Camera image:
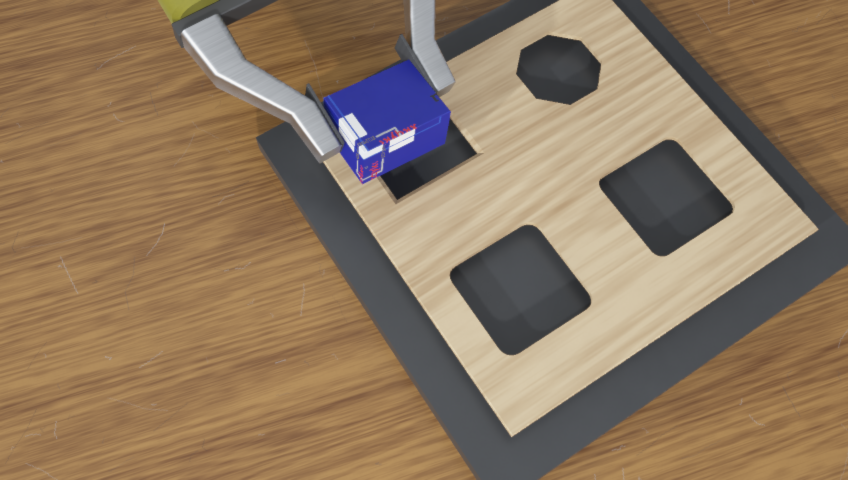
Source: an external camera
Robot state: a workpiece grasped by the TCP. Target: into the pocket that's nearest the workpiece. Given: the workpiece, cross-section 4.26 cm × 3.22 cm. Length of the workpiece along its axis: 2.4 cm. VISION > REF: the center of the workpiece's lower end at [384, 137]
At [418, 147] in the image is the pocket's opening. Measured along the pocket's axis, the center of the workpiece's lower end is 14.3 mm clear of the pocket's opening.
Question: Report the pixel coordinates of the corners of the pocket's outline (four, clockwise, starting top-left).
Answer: [357, 143], [437, 98], [478, 151], [397, 198]
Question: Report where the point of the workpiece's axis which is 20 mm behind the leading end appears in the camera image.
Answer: [386, 109]
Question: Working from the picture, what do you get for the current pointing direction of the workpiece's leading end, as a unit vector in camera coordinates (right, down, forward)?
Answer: [-0.09, 0.48, 0.87]
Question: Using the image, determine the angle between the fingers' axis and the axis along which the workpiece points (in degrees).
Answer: 70 degrees
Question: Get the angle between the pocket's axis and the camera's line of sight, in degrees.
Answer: 29 degrees
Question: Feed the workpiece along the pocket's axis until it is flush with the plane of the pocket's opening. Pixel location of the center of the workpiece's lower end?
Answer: [385, 153]
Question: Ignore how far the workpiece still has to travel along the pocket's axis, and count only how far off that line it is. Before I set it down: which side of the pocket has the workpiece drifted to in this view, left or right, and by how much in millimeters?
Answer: Left, 15 millimeters
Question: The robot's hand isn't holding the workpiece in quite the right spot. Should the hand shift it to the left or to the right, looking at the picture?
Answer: It should shift it to the right.
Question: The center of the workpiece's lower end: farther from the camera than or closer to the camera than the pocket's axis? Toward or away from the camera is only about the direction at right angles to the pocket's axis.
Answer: Closer
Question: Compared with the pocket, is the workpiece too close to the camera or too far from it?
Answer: Too close
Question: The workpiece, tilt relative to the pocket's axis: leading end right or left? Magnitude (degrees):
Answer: Left, 5 degrees
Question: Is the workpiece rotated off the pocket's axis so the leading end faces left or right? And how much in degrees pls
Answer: Left, 5 degrees
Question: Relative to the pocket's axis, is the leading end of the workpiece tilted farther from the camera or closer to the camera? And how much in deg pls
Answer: Closer, 6 degrees
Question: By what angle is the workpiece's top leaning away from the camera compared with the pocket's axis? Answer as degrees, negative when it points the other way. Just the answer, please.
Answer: 6
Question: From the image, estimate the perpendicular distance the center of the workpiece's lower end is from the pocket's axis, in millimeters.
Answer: 15 mm
